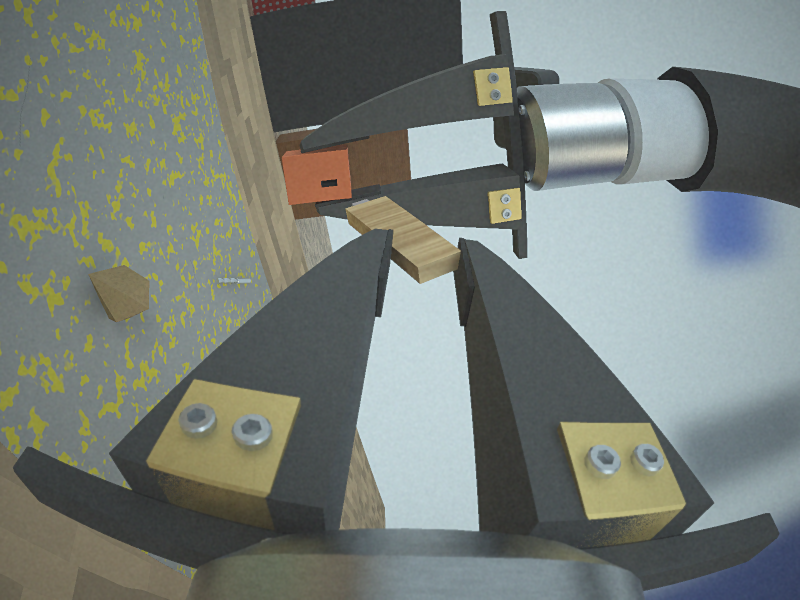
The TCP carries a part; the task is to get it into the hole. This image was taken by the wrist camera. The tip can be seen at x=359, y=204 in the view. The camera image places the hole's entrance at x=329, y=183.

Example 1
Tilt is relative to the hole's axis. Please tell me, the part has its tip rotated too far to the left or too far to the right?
Too far to the left.
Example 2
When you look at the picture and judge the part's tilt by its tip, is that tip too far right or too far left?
The tip is too far left.
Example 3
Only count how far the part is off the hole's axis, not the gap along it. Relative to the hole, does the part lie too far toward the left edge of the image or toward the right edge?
It lies too far toward the right edge.
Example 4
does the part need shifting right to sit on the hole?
no
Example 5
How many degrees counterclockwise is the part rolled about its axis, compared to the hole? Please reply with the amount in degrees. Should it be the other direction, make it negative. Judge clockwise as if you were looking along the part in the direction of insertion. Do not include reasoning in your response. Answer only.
6
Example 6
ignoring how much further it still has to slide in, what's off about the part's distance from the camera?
it's too far
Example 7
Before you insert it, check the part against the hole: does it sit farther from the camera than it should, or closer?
Farther
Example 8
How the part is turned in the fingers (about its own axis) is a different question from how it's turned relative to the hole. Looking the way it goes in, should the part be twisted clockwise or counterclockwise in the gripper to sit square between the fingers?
It should be twisted clockwise in the gripper.
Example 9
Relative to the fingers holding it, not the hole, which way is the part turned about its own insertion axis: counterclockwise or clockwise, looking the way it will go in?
Counterclockwise
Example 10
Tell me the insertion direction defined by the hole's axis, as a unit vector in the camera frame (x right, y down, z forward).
[-0.11, -0.52, 0.85]
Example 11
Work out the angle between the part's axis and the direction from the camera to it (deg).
28°
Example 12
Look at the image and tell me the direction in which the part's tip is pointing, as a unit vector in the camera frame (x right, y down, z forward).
[-0.45, -0.48, 0.75]
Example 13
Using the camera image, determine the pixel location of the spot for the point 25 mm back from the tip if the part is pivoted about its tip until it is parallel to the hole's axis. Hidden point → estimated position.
x=361, y=223
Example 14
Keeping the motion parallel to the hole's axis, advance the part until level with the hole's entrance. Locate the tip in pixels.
x=358, y=191
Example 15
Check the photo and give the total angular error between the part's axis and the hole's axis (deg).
20°
